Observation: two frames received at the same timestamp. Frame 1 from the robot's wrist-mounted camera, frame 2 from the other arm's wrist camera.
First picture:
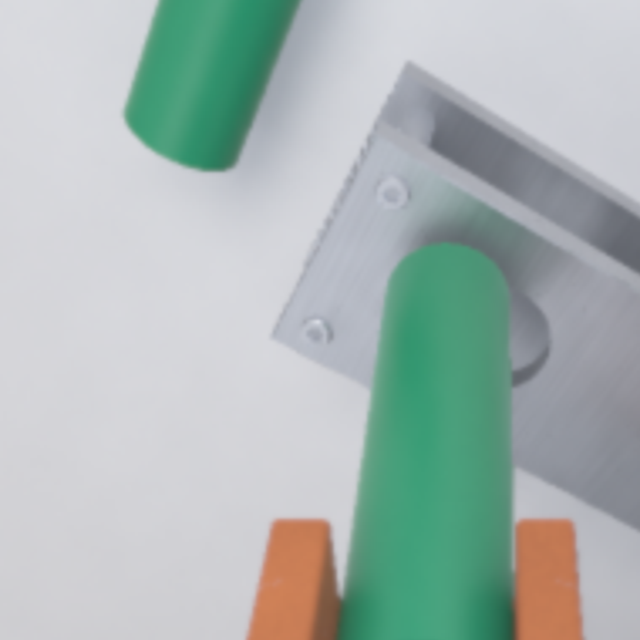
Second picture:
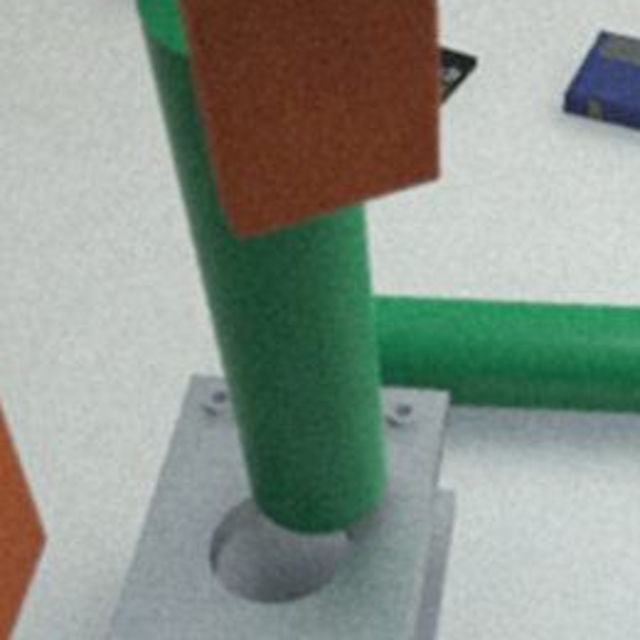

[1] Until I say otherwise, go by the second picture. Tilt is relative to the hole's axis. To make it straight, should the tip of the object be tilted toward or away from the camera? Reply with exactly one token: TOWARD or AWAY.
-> TOWARD

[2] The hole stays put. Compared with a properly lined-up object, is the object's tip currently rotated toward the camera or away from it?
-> The tip is rotated 5° away from the camera.

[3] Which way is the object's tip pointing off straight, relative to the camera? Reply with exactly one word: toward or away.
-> away

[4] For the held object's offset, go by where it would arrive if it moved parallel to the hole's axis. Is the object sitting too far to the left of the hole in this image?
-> No

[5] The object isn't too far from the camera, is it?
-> Yes, it is.

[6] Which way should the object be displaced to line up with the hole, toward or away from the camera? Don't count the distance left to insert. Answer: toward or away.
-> toward

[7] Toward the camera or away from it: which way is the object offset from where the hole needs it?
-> Away
